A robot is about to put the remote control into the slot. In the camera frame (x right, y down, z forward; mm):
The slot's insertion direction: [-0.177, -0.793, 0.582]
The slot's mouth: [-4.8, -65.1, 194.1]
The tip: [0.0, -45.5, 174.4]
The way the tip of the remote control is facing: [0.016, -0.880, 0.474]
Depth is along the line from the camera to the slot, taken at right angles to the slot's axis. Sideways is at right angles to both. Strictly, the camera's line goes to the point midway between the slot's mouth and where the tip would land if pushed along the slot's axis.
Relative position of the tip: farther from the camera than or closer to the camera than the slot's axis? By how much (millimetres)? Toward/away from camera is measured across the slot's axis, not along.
Closer, 4 mm

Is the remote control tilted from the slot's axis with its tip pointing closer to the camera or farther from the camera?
Closer

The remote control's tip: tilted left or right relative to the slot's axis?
Right
